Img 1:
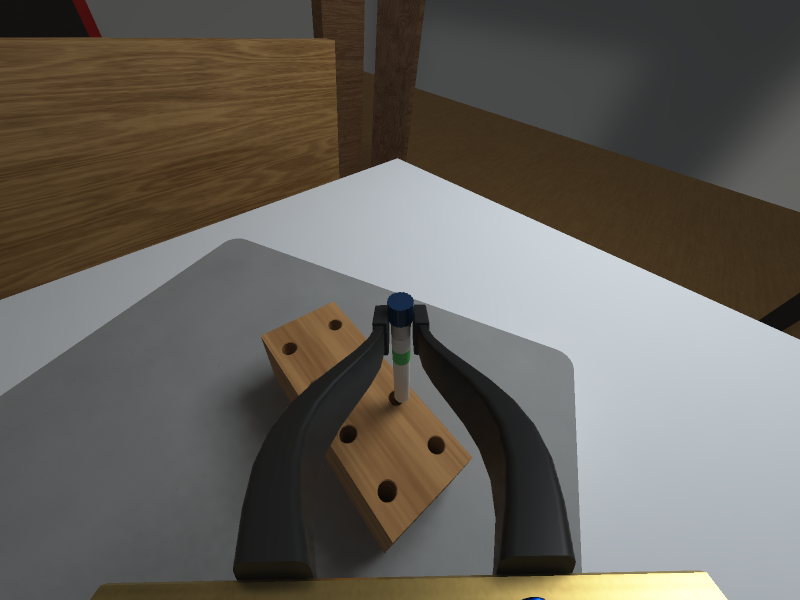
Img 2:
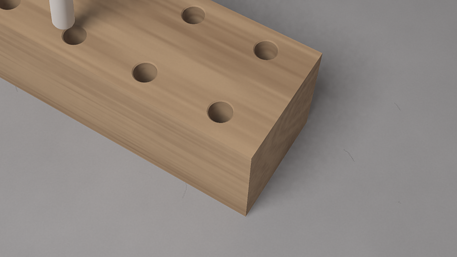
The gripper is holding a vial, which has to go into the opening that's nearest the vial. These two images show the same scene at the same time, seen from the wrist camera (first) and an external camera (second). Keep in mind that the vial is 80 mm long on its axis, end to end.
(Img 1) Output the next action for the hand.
Tilt the vial's tail end 7.2° to the right, pivoting on its tip. Move the vial 3 mm to the left and 2 mm further from the camera. Then guide it straight in.
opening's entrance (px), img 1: (396, 397)
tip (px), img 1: (402, 396)
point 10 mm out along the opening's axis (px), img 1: (397, 389)
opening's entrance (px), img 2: (74, 34)
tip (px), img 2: (63, 21)
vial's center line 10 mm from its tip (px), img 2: (61, 4)
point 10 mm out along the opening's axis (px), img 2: (69, 18)
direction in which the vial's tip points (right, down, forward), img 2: [-0.14, 0.52, 0.84]
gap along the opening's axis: 7 mm
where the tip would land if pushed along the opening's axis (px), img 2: (66, 32)
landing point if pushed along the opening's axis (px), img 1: (400, 401)

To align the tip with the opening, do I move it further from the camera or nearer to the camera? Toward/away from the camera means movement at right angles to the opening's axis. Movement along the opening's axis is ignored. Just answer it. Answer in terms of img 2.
nearer

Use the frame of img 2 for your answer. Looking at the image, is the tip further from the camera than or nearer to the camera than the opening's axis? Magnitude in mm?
2 mm further
